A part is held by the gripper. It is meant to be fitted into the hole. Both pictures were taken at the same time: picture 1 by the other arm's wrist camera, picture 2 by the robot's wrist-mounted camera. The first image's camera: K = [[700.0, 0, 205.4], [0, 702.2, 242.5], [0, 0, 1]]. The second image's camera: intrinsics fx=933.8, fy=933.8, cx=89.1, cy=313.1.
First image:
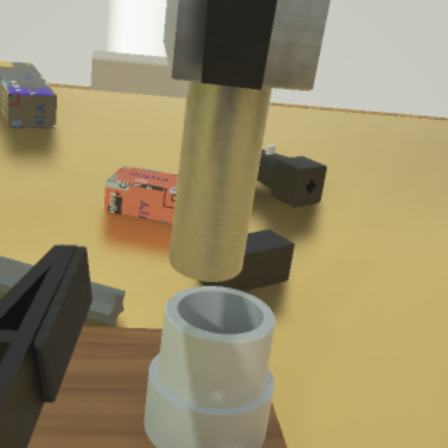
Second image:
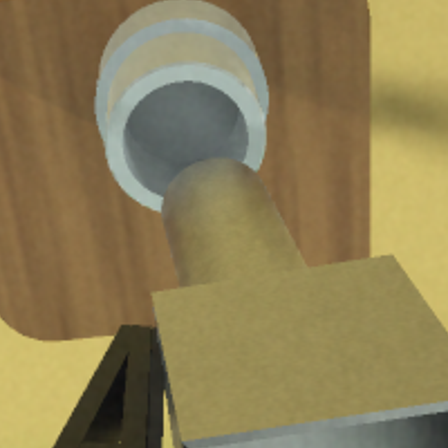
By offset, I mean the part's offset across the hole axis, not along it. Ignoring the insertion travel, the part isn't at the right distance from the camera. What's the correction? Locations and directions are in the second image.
Bring it closer to the camera.

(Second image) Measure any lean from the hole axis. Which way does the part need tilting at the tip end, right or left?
Right

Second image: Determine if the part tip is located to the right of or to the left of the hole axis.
right

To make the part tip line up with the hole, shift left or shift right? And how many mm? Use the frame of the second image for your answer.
left, 3 mm

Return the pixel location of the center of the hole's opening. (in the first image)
(220, 311)

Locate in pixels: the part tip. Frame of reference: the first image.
(205, 261)

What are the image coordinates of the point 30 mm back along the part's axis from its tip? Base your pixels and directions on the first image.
(226, 114)

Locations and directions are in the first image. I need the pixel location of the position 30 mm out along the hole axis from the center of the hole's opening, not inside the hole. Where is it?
(239, 173)

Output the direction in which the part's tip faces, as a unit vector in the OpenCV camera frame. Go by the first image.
[-0.12, 0.87, 0.48]

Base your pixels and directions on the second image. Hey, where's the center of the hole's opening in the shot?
(185, 142)

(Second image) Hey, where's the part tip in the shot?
(214, 208)

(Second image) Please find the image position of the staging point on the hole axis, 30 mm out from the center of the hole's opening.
(194, 236)

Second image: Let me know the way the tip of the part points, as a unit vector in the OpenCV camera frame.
[-0.04, -0.51, 0.86]

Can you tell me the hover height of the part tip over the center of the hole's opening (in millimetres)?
13 mm

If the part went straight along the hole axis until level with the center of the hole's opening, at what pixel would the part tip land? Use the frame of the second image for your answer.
(209, 171)

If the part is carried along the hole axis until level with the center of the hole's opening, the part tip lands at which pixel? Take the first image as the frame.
(198, 317)

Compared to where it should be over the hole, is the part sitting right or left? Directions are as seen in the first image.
left

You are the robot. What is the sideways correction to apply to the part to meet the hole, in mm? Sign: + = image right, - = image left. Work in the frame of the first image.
+4 mm
